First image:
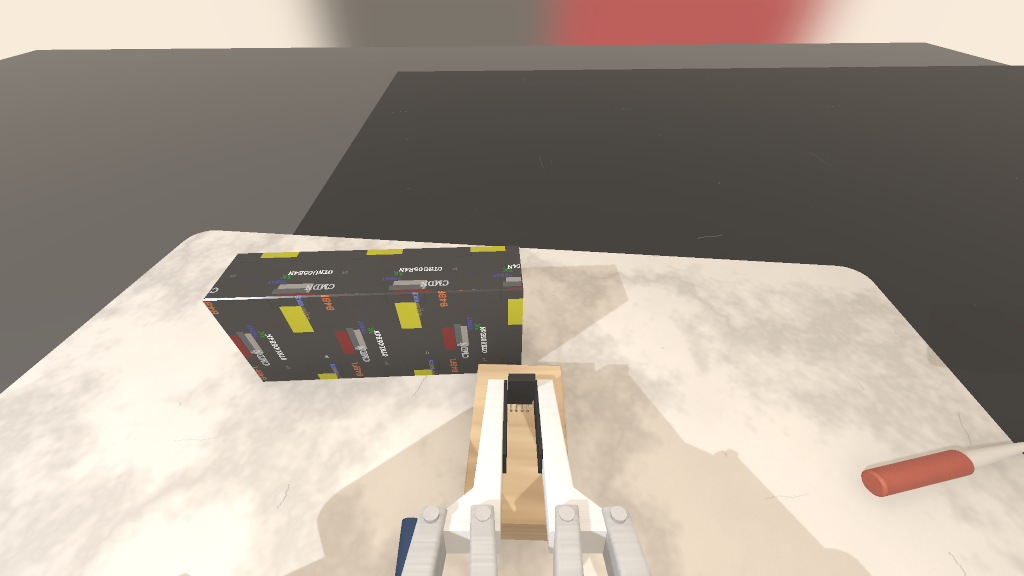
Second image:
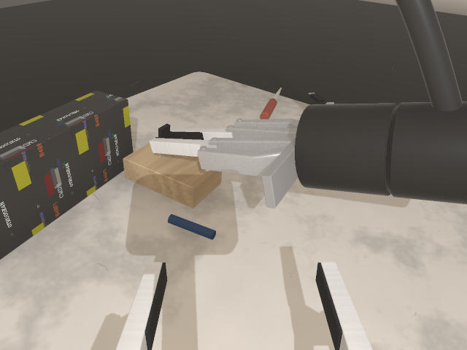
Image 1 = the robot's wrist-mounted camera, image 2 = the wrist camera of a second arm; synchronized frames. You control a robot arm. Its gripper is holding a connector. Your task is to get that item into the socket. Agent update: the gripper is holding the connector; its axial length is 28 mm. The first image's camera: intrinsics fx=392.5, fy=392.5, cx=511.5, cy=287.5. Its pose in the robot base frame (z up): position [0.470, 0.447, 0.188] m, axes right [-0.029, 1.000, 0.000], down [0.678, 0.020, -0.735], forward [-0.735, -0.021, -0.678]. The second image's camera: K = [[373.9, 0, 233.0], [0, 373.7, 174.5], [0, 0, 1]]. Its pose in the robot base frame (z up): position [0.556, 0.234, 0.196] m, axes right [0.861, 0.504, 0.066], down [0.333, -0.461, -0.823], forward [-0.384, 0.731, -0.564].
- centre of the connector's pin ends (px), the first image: (519, 408)
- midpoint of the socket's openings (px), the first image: (519, 410)
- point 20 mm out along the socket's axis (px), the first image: (520, 386)
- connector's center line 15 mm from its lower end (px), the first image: (520, 392)
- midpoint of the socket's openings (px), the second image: (163, 157)
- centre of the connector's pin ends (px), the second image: (163, 155)
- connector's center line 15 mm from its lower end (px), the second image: (163, 140)
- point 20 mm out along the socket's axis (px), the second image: (162, 136)
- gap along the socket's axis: 2.1 mm
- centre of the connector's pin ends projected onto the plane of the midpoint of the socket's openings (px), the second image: (163, 157)
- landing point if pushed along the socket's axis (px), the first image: (519, 410)

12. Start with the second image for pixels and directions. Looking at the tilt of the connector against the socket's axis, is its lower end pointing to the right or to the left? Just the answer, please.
left

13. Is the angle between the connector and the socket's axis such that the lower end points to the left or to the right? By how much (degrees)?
left, 5°

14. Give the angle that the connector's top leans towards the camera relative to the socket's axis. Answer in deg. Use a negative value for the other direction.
2

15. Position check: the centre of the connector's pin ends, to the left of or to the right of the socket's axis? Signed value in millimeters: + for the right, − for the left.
-0.2

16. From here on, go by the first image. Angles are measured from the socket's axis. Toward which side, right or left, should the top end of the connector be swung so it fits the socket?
left

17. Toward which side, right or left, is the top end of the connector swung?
right

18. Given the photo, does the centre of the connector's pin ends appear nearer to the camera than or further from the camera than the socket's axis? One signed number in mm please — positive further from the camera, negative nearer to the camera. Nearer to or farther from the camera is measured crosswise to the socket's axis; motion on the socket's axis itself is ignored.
0.1
